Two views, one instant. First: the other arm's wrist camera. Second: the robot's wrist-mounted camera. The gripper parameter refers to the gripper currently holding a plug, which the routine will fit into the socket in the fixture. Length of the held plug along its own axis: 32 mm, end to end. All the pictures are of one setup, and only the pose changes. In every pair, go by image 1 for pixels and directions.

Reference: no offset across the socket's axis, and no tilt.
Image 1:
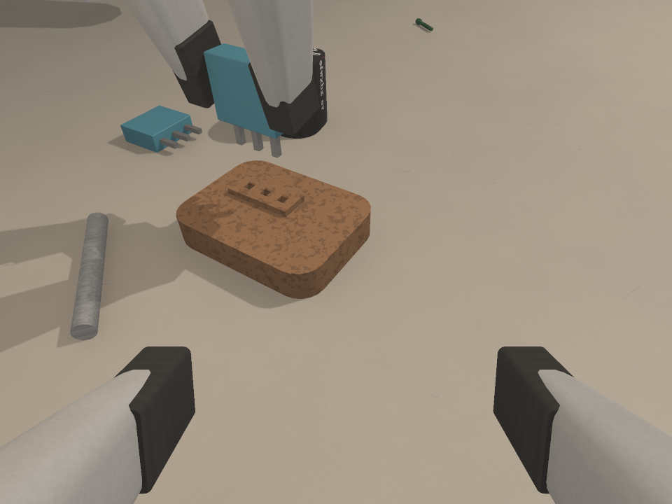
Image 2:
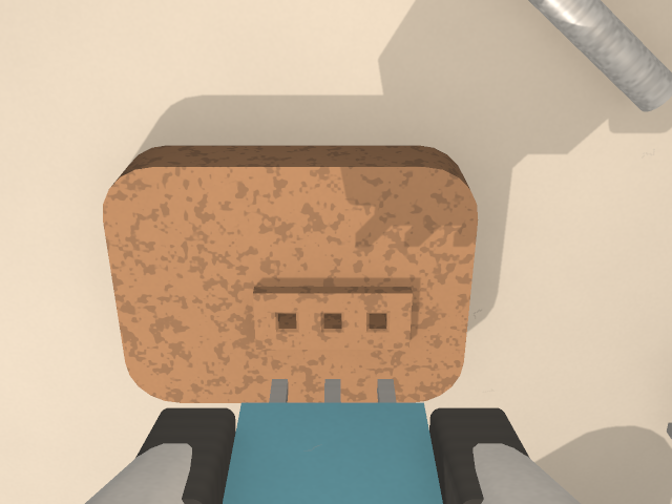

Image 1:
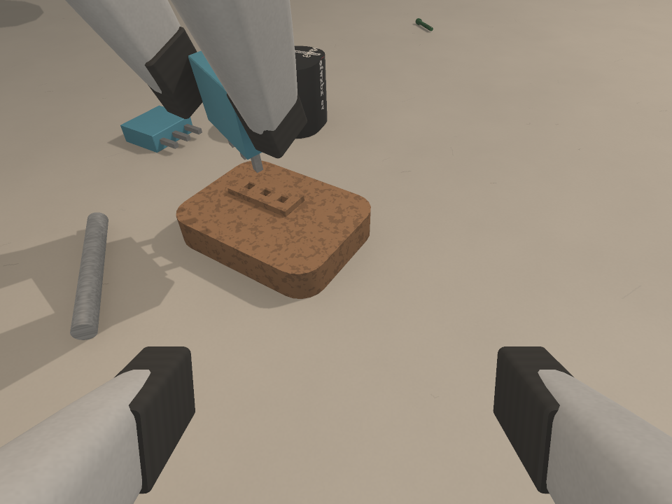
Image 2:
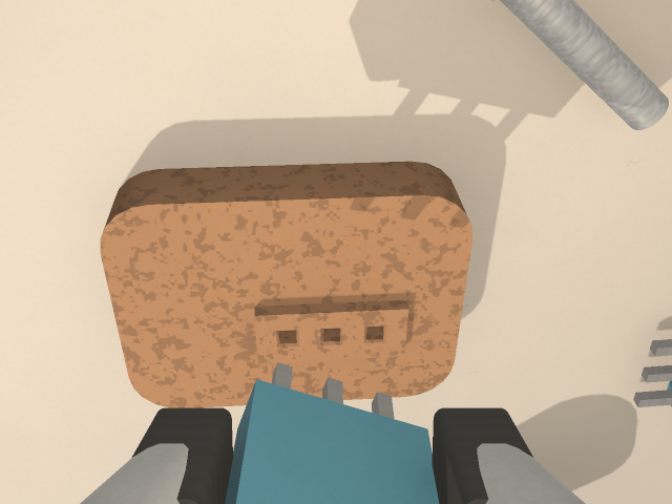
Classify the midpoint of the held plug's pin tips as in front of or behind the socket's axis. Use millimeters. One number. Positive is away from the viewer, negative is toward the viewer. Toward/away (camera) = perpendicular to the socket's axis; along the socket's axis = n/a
-6.7

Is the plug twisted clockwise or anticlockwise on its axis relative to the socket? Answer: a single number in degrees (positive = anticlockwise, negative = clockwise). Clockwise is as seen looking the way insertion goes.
-20

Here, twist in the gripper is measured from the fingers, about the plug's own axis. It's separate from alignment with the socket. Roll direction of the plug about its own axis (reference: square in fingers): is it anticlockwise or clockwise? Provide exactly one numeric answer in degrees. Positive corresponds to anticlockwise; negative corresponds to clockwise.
-20

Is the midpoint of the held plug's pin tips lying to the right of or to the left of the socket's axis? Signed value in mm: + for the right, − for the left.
-4.7

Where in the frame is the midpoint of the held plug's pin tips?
(245, 156)

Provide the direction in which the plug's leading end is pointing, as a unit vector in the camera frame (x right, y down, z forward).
[0.03, 0.61, 0.79]

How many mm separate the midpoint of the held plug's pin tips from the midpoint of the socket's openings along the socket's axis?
19.8 mm
